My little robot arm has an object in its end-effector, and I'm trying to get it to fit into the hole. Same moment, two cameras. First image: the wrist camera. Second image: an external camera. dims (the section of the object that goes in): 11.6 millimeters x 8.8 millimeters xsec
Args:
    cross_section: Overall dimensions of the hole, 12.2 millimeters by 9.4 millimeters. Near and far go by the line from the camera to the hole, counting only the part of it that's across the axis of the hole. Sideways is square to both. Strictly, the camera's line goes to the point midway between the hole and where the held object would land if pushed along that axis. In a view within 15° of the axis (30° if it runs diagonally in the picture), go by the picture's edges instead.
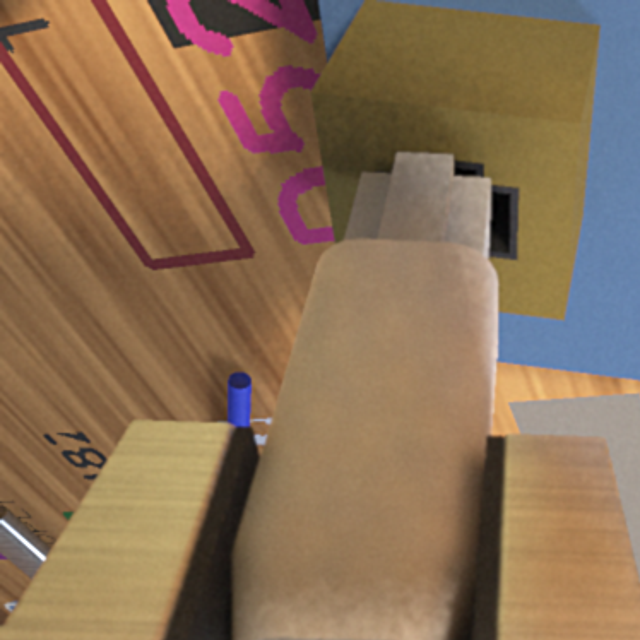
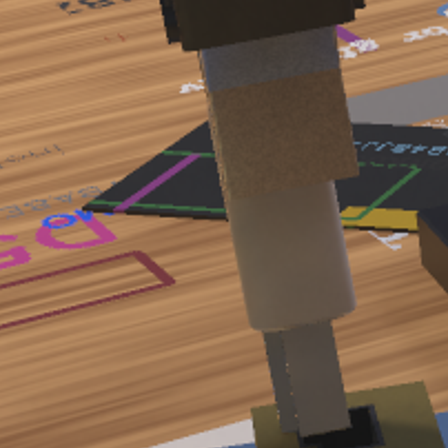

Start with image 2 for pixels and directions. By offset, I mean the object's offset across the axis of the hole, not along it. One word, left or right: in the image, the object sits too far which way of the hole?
left

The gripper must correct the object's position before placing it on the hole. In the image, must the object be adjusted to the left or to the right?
To the right

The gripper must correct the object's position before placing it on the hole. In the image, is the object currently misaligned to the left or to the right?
To the left

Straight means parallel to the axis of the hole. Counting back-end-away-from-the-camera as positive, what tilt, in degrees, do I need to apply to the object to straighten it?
-7 degrees

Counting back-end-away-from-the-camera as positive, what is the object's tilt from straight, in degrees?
7 degrees

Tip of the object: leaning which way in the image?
Right

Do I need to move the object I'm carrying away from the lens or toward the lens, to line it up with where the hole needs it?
I need to move it away from the lens.

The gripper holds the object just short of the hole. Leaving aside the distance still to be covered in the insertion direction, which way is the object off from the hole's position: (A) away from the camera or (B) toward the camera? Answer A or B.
B
